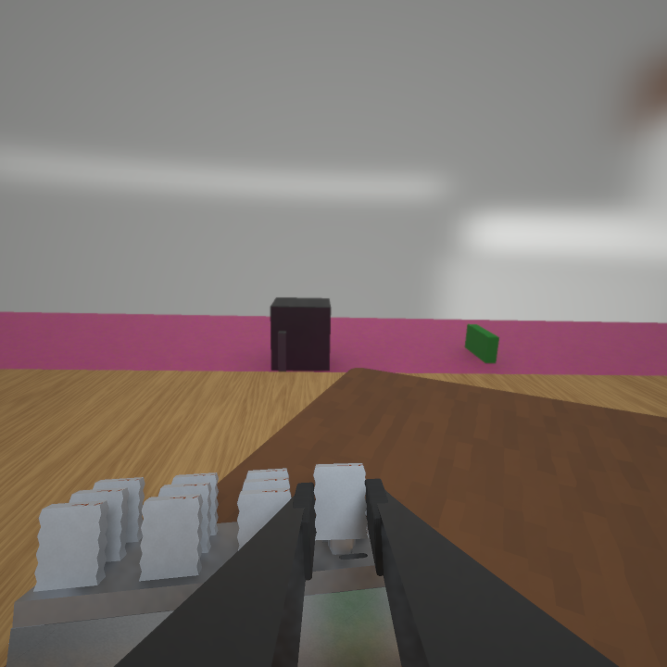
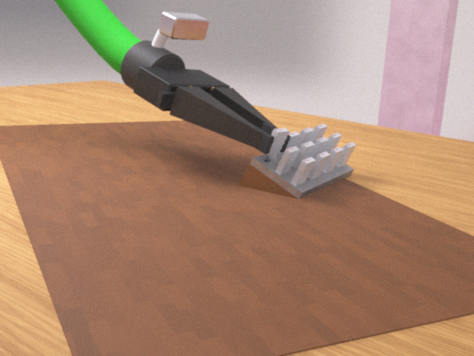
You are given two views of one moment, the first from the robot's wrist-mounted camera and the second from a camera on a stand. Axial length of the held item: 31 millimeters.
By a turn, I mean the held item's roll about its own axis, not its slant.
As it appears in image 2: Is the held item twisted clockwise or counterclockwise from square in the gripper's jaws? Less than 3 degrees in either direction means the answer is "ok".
ok
